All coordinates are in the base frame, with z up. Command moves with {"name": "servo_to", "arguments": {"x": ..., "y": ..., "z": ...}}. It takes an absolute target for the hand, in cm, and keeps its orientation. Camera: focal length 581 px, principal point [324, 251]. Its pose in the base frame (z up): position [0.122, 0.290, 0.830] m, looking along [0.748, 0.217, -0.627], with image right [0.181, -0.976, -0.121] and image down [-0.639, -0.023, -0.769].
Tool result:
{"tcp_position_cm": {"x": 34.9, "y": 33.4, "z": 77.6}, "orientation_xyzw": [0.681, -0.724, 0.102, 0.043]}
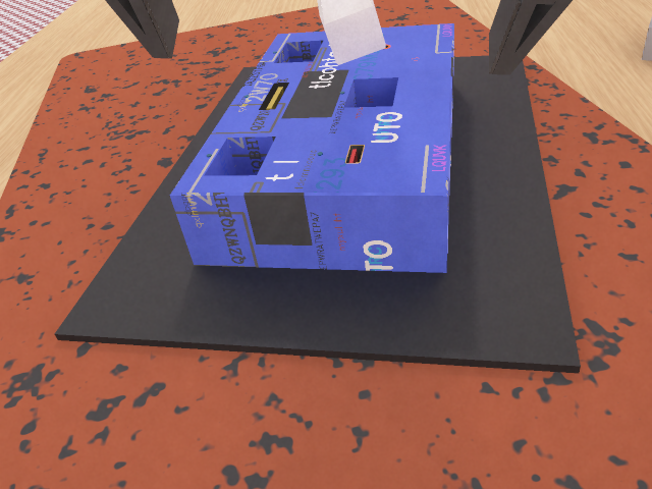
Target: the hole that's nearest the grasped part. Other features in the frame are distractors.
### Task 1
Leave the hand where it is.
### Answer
{"name": "servo_to", "arguments": {"x": 34.9, "y": 33.4, "z": 77.6}}
